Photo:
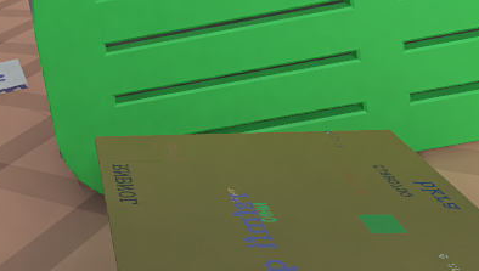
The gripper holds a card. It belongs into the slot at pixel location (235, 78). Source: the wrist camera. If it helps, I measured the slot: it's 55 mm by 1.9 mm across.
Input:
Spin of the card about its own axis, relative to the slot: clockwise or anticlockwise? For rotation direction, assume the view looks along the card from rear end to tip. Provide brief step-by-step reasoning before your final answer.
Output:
Across its tip, its midline runs from [102, 138] to [381, 131]
Matched to the slot, that would run from [104, 158] to [381, 110]
So it's rolled about 9° clockwise
=> clockwise
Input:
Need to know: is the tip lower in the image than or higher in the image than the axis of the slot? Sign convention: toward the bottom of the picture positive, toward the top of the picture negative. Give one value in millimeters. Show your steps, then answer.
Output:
Tip at [240, 134], slot at [235, 78]
Gap along the axis ≈ 33.4 mm
Pushed straight in, it lands at [202, 77]
Its miss has a component of 0.9 px toward the top of the picture
Scale that way ≈ 4.23 px/mm
Offset = 0.9 / 4.23 = 0.2 mm
=> -0.2
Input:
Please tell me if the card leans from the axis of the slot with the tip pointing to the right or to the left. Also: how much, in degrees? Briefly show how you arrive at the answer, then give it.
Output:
Tip at [240, 134]
30 mm back along its center line: [291, 213]
If it were straight, that would be at [294, 213]
The difference has a component of 2.7 px to the left
At about 6.79 px/mm, that's 2.7 / 6.79 = 0.4 mm
Its rear end leans asin(0.4 / 30) = 1° that way, so its tip points to the right
=> right, 1°
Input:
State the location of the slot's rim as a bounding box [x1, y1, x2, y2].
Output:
[117, 52, 356, 104]
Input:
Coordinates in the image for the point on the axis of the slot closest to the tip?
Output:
[282, 136]
